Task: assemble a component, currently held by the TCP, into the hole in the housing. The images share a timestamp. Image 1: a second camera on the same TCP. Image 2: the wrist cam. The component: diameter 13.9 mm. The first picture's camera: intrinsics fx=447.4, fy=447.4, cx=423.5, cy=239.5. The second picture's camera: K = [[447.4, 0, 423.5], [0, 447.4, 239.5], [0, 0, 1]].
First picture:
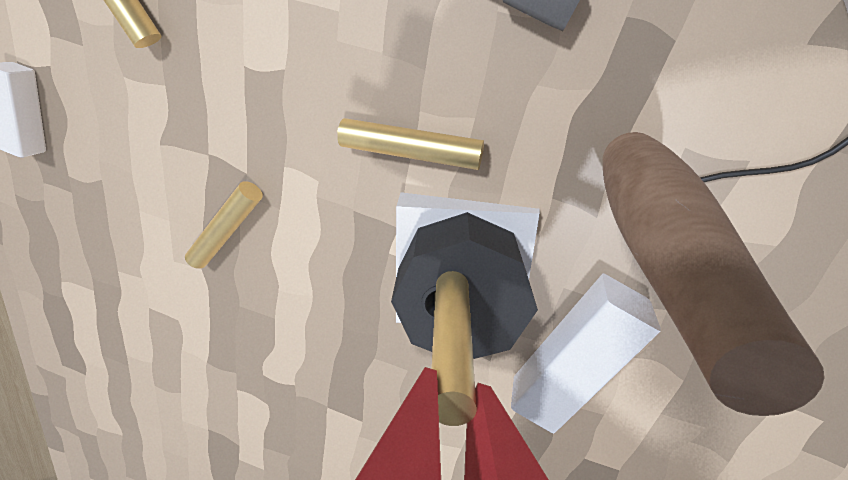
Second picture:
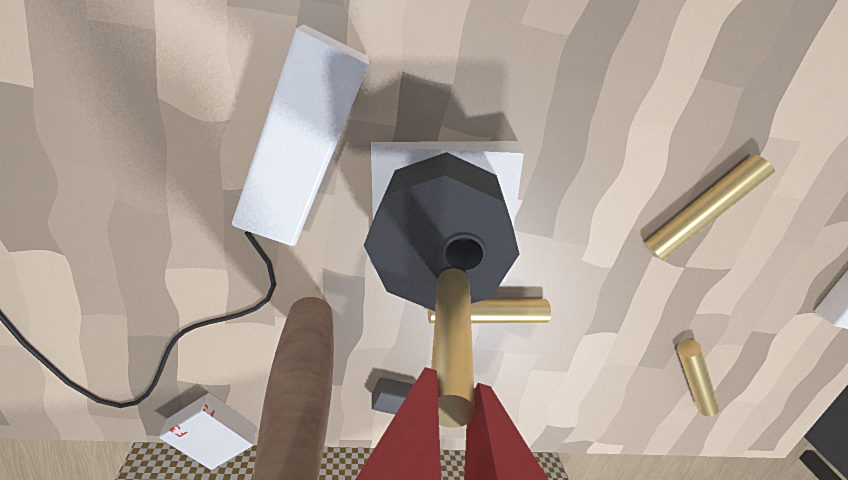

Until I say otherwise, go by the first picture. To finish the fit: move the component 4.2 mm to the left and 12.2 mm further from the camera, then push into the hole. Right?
Yes. It's already straight, so go ahead.
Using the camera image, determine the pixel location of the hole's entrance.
(442, 304)
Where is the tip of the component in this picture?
(452, 285)
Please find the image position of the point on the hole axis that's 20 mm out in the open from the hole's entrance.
(441, 332)
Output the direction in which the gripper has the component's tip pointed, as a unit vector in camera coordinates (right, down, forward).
[0.05, -0.44, 0.90]
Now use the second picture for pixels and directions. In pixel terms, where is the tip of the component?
(453, 282)
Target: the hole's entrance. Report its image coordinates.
(464, 254)
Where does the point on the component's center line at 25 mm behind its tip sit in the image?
(452, 318)
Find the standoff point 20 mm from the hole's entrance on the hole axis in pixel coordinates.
(464, 280)
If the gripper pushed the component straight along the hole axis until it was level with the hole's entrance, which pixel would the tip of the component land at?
(453, 278)
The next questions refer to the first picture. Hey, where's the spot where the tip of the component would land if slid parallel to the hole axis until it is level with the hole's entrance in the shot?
(452, 281)
